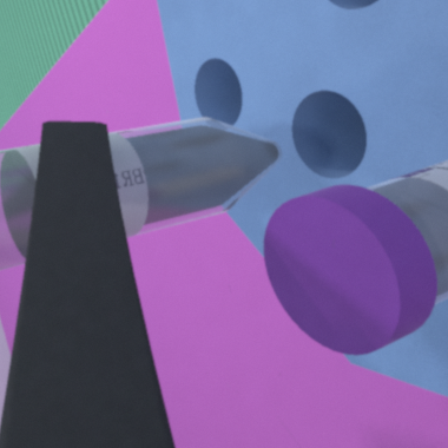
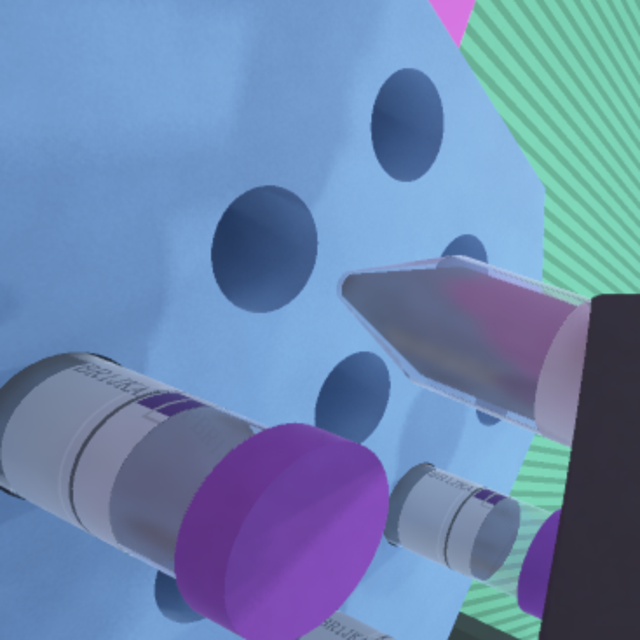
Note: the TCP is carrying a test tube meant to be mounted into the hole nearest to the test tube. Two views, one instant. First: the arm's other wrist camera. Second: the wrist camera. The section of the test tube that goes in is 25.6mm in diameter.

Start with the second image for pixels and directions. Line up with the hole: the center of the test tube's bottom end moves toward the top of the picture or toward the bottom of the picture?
up
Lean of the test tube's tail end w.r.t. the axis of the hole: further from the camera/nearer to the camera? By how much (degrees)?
further, 2.4°
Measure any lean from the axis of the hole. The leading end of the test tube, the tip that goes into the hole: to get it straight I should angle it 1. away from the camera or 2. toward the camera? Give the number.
1
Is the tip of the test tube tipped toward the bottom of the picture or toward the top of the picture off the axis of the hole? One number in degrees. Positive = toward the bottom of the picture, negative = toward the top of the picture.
-3.1
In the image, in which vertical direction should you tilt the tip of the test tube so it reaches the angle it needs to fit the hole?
Down
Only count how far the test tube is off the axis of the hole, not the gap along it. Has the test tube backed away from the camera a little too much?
No
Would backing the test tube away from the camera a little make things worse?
No
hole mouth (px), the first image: [326, 135]
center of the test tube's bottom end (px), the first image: [273, 152]
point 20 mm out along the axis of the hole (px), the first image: [275, 149]
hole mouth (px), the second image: [268, 250]
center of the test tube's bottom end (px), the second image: [348, 286]
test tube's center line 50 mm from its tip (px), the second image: [569, 368]
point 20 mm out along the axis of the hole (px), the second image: [341, 272]
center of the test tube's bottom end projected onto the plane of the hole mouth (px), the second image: [261, 259]
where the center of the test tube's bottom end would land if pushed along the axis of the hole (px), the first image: [333, 135]
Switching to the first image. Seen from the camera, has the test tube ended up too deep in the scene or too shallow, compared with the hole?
Too shallow
